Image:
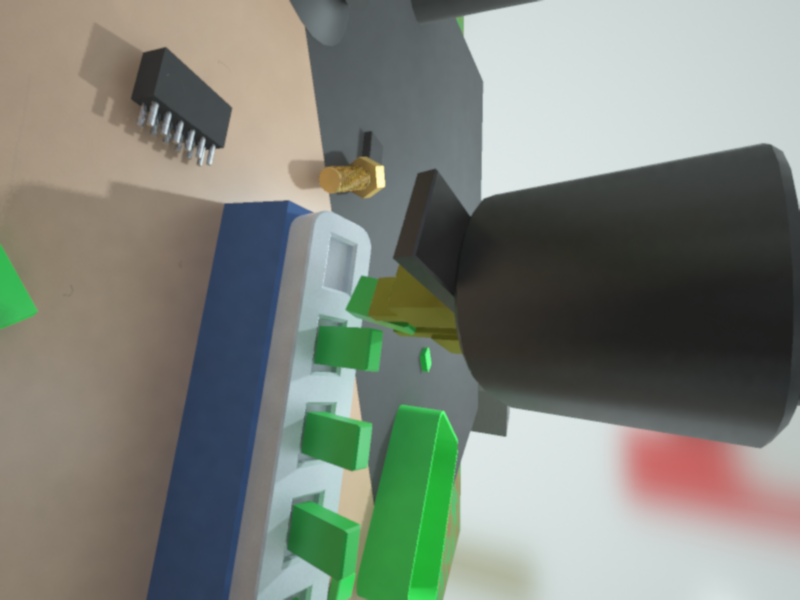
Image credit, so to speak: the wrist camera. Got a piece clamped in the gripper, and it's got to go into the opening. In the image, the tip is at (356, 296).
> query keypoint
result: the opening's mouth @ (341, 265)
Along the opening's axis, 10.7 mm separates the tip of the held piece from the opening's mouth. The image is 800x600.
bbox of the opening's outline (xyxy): [325, 235, 355, 293]
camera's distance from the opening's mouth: 16.6 cm
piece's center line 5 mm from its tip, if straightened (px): (365, 295)
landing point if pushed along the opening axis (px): (338, 296)
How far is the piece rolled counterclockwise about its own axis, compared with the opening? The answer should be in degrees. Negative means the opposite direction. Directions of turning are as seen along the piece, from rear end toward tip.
-13.8
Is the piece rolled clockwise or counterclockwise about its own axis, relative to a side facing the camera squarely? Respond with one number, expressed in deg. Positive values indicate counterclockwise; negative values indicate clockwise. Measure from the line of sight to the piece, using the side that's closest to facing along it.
-15.8
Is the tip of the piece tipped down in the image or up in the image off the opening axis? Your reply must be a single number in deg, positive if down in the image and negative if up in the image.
-13.2
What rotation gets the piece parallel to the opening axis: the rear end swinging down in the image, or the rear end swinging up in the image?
up
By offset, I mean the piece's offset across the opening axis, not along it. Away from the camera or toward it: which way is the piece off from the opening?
toward
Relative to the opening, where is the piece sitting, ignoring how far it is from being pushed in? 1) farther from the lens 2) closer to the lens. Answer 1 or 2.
2
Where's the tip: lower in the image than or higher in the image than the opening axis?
lower
